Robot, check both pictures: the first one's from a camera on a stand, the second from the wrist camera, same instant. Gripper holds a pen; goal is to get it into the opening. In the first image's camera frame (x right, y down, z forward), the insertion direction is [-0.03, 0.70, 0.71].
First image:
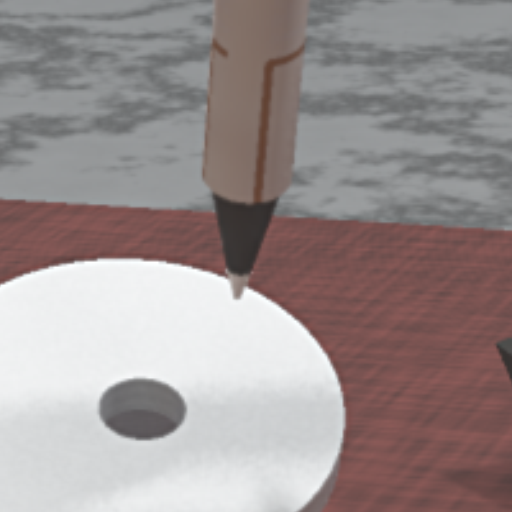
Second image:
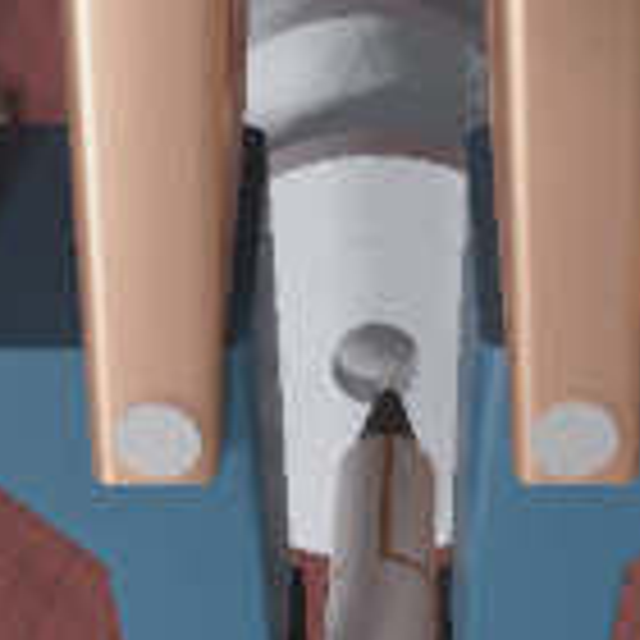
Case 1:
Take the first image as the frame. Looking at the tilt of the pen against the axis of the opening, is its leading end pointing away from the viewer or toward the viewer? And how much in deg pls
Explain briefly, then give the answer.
Leading end at [236, 297]
30 mm back along its center line: [255, 79]
If it were straight, that would be at [253, 89]
The difference has a component of 11.2 px away from the viewer
At about 5.96 px/mm, that's 11.2 / 5.96 = 1.9 mm
Its tail end leans asin(1.9 / 30) = 4° that way, so its leading end points toward the viewer
So: 4° toward
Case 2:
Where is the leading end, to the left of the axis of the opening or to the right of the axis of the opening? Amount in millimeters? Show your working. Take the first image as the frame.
Leading end at [236, 297], opening at [142, 408]
Gap along the axis ≈ 18.0 mm
Pushed straight in, it lands at [228, 411]
Its miss has a component of 85.8 px to the right
Scale that way ≈ 8.6 px/mm
Offset = 85.8 / 8.6 = 10.0 mm
So: 10.0 mm right
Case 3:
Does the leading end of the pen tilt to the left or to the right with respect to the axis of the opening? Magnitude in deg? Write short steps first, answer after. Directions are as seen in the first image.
Leading end at [236, 297]
30 mm back along its center line: [255, 79]
If it were straight, that would be at [253, 89]
The difference has a component of 1.3 px to the right
At about 9.43 px/mm, that's 1.3 / 9.43 = 0.1 mm
Its tail end leans asin(0.1 / 30) = 0° that way
So: 0°
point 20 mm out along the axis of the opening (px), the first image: [148, 282]
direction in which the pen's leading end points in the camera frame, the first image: [-0.04, 0.75, 0.66]
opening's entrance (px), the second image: [376, 364]
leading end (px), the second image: [389, 378]
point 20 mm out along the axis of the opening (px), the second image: [382, 472]
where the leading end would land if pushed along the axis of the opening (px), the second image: [383, 281]
